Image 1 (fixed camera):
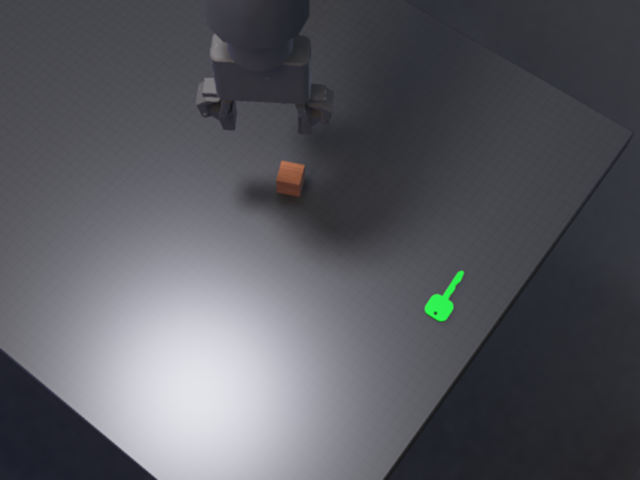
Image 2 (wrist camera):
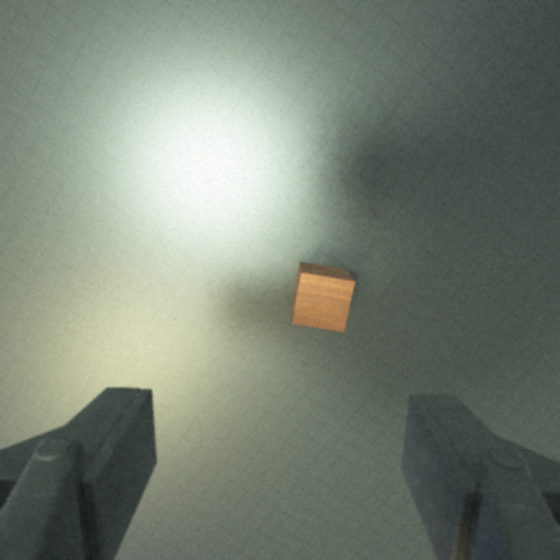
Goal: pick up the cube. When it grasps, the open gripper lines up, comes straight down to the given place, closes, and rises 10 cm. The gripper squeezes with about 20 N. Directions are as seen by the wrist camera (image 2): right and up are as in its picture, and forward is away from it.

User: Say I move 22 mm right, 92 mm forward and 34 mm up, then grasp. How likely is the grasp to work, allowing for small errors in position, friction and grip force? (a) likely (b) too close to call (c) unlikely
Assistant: a

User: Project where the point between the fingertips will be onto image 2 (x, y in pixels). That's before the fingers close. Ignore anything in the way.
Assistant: [330, 278]

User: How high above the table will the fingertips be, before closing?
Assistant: 11 mm

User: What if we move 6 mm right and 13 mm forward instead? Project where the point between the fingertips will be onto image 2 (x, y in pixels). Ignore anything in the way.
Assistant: [301, 409]

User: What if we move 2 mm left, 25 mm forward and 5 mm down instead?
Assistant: [272, 414]
